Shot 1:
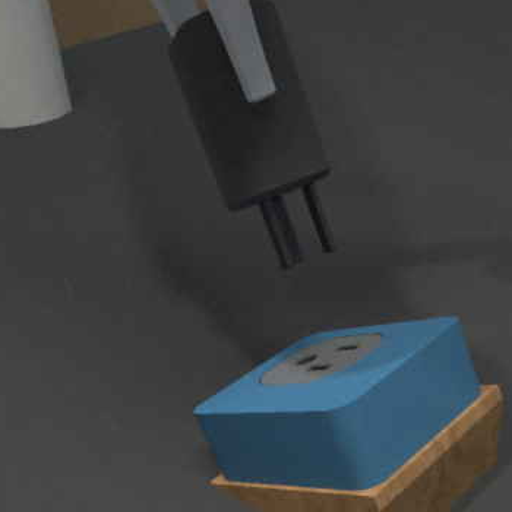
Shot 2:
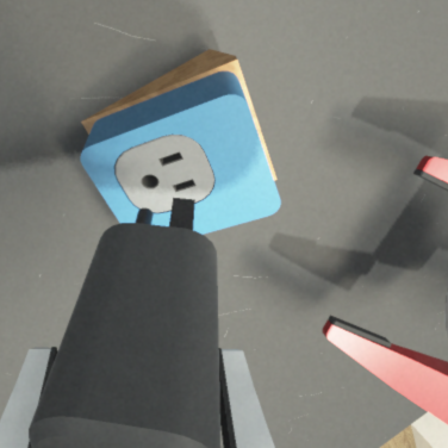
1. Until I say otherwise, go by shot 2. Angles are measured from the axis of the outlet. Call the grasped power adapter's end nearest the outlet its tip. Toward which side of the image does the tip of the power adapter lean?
Right

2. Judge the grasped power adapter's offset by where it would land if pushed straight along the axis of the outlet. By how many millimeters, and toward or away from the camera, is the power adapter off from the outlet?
5.4 mm toward the camera.

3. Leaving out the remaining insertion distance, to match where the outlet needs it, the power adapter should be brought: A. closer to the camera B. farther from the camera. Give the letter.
B

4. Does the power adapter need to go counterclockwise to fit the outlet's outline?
Yes

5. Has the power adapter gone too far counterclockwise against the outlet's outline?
No

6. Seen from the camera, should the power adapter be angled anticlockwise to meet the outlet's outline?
Yes

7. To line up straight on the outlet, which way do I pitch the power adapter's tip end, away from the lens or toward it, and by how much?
Toward the lens, 2°

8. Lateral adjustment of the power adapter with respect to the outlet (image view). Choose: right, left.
Left

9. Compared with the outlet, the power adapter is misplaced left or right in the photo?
Right

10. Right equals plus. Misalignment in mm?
0.8 mm
